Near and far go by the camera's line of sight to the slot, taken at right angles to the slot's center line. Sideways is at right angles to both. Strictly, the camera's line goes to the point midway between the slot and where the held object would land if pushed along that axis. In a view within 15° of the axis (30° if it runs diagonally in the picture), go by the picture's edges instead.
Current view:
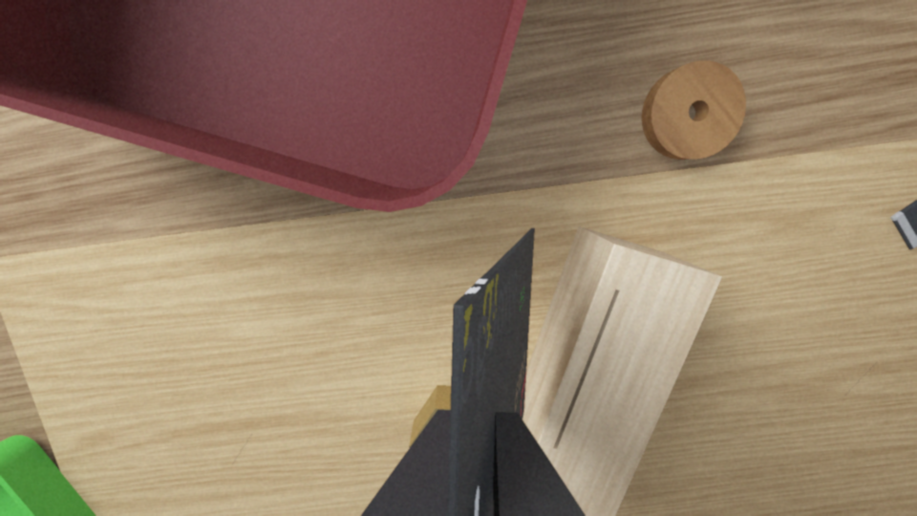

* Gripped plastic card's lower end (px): (528, 321)
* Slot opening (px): (585, 372)
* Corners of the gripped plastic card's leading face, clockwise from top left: (531, 232), (534, 232), (524, 405), (521, 405)
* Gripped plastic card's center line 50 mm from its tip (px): (504, 405)
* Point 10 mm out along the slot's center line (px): (595, 389)
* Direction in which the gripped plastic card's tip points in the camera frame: [0.24, -0.14, 0.96]
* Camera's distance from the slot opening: 13.7 cm
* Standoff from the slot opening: 2.9 mm
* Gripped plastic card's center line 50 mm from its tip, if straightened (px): (575, 427)
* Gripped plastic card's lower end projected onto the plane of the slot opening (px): (526, 318)
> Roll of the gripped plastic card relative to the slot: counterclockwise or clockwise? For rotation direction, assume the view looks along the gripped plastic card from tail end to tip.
Counterclockwise
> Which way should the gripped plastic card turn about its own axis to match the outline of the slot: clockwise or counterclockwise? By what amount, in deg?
Clockwise, 15°
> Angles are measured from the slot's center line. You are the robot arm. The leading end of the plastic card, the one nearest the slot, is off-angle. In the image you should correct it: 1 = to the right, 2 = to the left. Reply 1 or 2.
2
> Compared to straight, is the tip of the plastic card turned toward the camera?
No
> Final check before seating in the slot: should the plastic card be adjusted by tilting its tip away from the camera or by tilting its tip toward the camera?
It should be adjusted by tilting its tip 10° toward the camera.
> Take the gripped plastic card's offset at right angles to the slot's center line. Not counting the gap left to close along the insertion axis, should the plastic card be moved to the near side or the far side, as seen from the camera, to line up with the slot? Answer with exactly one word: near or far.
far
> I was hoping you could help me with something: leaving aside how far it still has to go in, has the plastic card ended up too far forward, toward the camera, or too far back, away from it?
forward
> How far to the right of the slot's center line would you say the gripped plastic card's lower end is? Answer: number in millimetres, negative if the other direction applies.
-7.5
